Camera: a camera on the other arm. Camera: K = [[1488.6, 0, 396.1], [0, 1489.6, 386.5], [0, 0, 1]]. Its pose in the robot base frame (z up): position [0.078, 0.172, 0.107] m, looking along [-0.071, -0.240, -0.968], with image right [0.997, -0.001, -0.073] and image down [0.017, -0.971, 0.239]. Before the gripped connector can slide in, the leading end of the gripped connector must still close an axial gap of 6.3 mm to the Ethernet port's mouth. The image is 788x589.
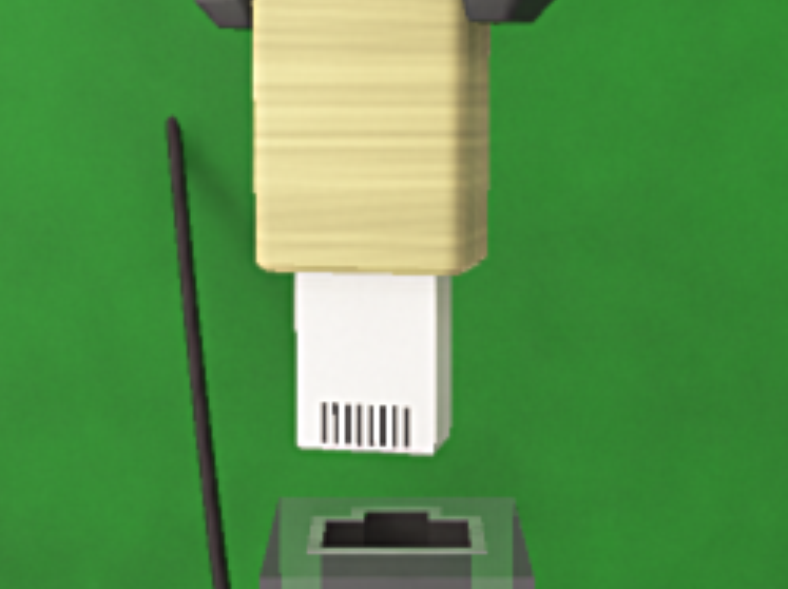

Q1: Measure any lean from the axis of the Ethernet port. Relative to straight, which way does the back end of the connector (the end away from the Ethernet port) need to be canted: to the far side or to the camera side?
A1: Camera side
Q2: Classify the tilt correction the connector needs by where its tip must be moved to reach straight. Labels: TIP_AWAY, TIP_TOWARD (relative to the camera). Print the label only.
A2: TIP_AWAY
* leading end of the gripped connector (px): (375, 443)
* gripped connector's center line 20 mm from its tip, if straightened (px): (374, 206)
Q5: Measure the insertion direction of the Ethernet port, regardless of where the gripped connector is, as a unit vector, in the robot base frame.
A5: [0.00, -1.00, 0.01]
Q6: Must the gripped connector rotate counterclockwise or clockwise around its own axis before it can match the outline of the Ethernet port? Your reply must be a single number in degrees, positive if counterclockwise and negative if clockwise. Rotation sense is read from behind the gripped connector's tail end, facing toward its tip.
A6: 13
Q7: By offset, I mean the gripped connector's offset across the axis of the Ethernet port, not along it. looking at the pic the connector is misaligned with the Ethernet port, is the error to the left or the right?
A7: to the left
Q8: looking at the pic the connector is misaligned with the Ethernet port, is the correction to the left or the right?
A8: to the right
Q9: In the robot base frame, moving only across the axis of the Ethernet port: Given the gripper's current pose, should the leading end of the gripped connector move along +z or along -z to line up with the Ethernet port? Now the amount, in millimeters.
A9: 5.1 mm +z
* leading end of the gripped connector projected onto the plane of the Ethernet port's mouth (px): (375, 514)
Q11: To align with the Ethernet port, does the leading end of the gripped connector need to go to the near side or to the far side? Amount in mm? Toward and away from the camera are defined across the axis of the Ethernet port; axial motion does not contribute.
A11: 5.2 mm to the near side
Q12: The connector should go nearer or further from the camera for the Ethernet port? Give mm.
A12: Nearer, 5.2 mm.
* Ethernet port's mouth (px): (396, 534)
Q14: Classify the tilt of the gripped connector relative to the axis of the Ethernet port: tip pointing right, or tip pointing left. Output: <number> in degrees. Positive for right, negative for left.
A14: 0
